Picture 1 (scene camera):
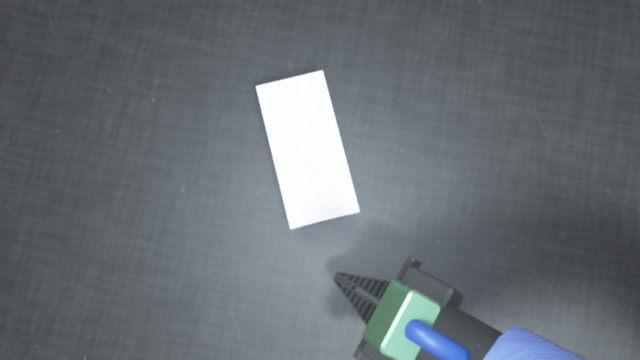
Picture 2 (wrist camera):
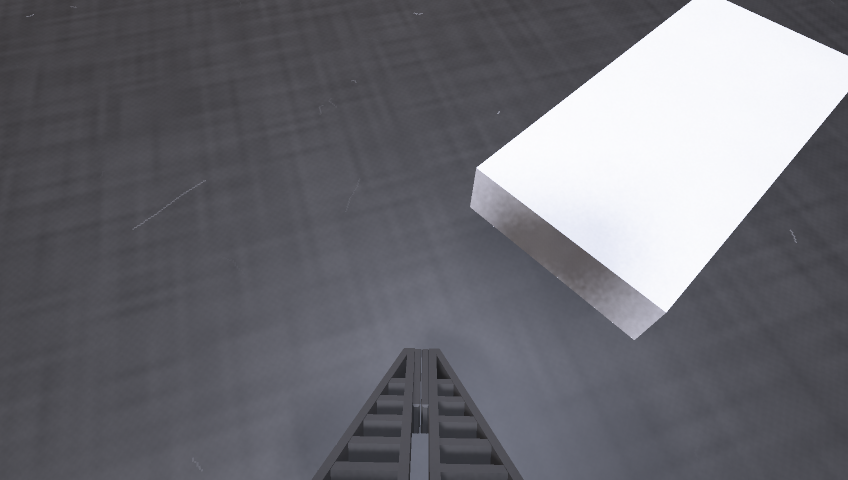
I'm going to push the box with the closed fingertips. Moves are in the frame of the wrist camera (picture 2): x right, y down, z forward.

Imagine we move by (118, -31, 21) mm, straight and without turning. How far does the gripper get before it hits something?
About 53 mm

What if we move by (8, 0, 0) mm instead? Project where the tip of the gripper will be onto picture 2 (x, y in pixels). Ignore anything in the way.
(453, 361)

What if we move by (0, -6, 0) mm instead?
(421, 338)
